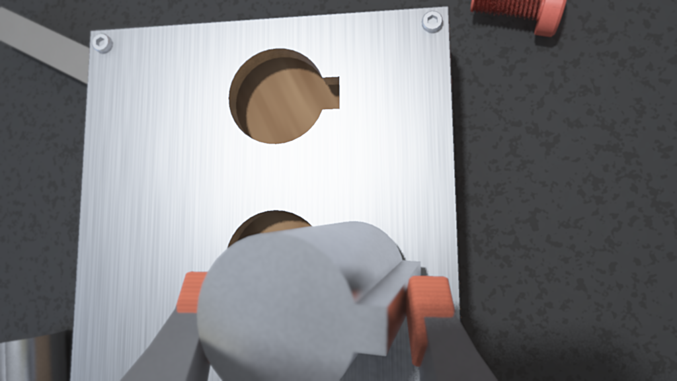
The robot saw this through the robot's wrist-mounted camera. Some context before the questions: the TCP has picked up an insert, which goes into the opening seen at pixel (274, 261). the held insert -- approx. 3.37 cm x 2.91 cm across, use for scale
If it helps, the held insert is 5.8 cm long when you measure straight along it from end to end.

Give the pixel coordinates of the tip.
x=354, y=270
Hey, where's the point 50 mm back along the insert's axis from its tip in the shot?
x=290, y=309
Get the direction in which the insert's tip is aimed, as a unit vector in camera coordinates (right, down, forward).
[0.27, 0.03, 0.96]
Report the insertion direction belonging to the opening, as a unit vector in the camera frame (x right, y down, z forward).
[0.12, 0.11, 0.99]
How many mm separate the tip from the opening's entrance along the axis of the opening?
5 mm
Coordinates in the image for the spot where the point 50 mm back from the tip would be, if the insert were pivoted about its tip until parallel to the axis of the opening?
x=331, y=288
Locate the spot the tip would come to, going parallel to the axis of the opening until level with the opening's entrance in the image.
x=355, y=269
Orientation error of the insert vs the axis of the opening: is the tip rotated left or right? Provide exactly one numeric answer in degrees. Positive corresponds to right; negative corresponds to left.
9
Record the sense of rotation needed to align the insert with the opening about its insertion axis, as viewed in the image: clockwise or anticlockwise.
anticlockwise
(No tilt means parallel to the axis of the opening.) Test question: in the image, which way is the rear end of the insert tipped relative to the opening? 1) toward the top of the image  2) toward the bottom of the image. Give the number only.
2
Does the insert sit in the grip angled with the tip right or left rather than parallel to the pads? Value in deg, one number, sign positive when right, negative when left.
17
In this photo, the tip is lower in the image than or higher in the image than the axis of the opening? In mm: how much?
Lower, 2 mm
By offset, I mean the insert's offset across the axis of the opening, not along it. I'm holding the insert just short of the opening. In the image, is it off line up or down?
down
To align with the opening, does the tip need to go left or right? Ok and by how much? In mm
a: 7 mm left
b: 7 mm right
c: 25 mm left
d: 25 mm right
c
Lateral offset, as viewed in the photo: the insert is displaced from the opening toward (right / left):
Right
